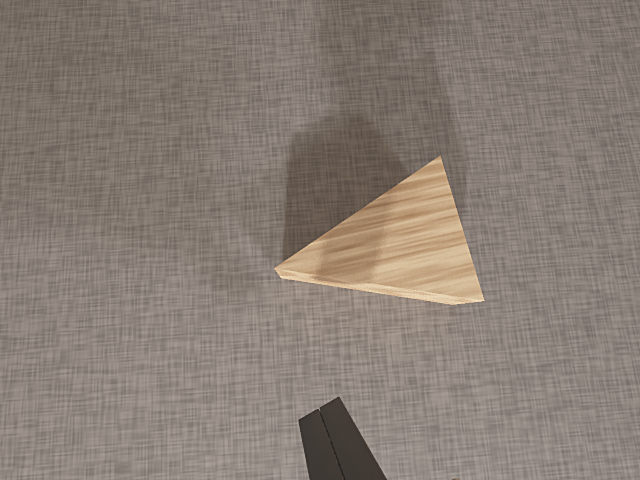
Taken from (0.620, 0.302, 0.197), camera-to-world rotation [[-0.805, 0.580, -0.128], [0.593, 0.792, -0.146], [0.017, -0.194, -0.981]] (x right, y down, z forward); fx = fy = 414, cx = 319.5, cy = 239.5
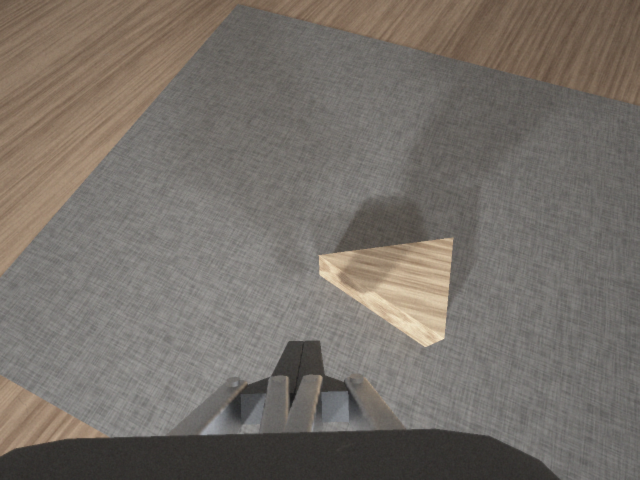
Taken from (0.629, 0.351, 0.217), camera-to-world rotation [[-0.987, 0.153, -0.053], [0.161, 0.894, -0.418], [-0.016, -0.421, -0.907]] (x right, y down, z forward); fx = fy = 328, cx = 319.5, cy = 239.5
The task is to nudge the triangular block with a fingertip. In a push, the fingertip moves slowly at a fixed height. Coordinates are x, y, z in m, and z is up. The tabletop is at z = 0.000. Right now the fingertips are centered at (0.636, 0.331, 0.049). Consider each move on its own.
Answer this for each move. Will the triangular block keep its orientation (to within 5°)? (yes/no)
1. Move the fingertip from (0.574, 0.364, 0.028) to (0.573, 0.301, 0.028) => no
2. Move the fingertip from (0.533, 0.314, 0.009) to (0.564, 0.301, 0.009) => yes
